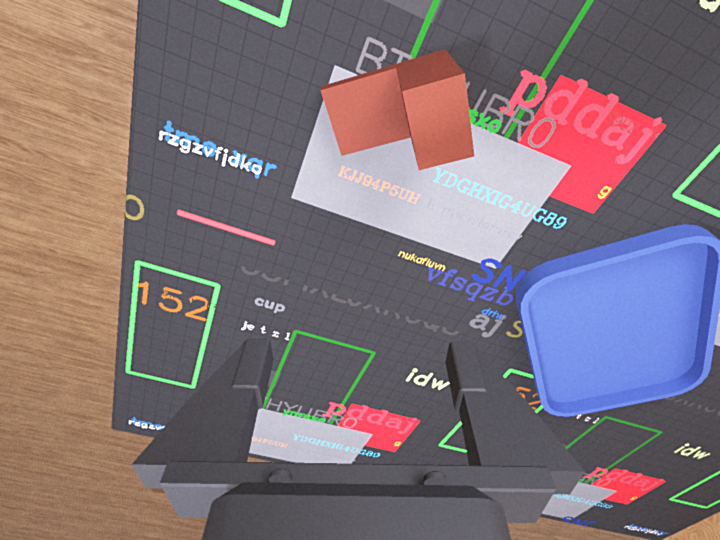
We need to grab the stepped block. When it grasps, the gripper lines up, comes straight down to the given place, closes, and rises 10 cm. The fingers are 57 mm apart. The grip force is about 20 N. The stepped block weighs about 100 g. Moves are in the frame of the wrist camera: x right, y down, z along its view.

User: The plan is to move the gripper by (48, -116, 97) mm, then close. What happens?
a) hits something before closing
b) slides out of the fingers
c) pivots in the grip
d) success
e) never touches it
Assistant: d
